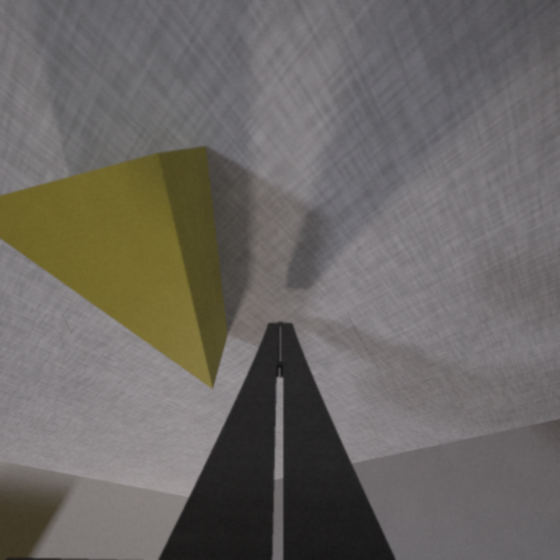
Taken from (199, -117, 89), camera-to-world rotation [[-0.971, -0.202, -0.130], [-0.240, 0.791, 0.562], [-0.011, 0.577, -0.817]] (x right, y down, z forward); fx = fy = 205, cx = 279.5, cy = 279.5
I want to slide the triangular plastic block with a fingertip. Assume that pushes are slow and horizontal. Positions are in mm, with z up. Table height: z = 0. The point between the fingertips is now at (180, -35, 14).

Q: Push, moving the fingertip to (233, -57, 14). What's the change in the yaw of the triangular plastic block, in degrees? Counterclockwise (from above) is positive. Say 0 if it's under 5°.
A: -19
